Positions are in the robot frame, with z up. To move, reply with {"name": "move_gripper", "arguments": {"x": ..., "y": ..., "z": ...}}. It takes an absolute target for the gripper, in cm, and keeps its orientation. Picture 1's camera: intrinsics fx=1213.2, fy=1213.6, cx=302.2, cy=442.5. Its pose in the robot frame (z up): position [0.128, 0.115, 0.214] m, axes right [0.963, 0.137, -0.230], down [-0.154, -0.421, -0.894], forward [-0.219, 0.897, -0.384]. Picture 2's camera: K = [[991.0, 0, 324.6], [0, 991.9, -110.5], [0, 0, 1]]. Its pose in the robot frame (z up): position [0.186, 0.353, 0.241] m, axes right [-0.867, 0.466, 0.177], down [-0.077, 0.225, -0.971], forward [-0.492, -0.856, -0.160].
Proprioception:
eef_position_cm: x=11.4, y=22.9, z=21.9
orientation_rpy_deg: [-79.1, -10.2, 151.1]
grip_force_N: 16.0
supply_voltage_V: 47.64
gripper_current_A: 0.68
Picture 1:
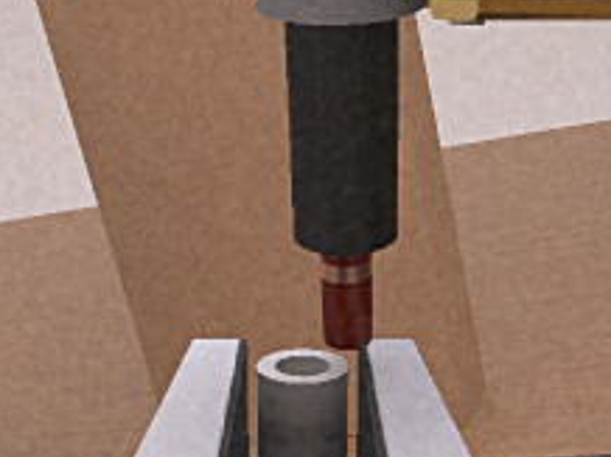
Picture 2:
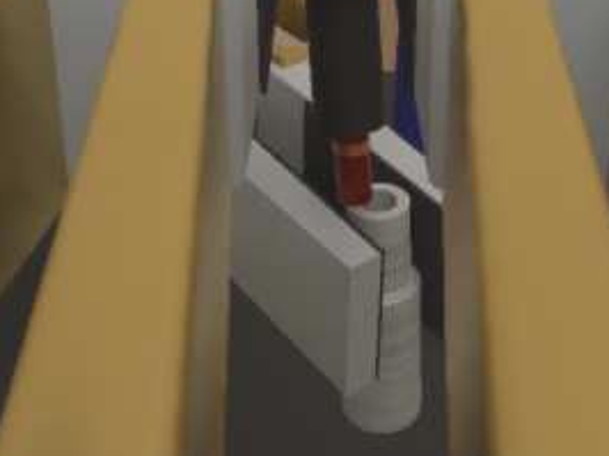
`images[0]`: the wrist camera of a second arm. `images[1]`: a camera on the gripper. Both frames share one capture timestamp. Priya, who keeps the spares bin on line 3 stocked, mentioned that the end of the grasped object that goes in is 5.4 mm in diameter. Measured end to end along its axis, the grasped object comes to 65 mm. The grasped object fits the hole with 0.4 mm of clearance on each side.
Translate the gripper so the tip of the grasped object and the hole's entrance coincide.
{"name": "move_gripper", "arguments": {"x": 10.9, "y": 22.8, "z": 21.7}}
